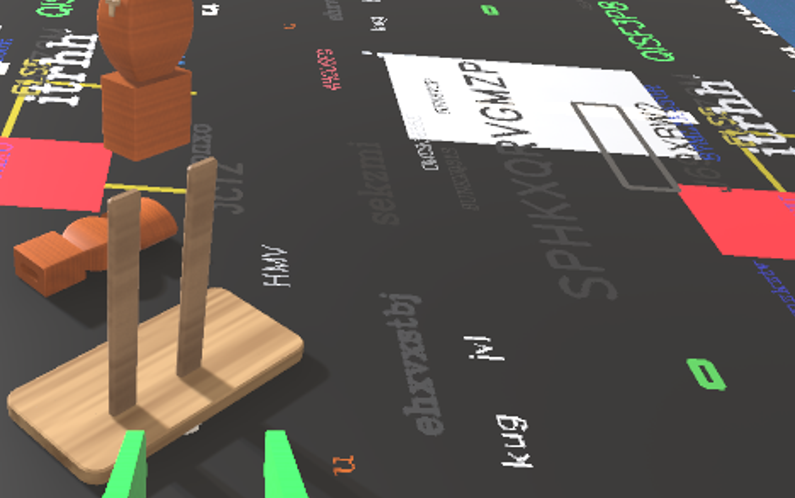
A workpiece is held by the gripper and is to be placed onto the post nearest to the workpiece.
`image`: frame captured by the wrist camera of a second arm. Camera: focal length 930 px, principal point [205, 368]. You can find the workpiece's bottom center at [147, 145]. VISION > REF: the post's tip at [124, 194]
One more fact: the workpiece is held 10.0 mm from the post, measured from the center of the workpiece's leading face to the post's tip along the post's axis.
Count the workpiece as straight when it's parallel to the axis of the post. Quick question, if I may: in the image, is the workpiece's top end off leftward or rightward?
It is off 2° leftward.
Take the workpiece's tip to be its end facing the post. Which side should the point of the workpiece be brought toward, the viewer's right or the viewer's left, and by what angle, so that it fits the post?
The viewer's left, 2°
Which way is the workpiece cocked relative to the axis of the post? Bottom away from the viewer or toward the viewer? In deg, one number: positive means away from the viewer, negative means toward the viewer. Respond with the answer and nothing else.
-5
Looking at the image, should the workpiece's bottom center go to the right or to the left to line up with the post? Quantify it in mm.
left, 5.0 mm
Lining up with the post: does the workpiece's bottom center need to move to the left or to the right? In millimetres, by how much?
left, 5.0 mm
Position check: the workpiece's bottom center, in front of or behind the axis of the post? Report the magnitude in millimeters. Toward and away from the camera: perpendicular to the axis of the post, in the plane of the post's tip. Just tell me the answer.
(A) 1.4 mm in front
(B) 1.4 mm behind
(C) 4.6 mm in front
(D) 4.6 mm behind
D
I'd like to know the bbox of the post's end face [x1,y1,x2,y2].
[111, 188, 137, 199]
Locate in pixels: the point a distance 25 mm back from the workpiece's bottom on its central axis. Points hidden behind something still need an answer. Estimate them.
[146, 30]
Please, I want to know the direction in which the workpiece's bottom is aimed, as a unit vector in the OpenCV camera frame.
[-0.03, 0.82, 0.57]
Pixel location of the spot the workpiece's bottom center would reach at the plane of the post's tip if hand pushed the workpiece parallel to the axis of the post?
[146, 184]
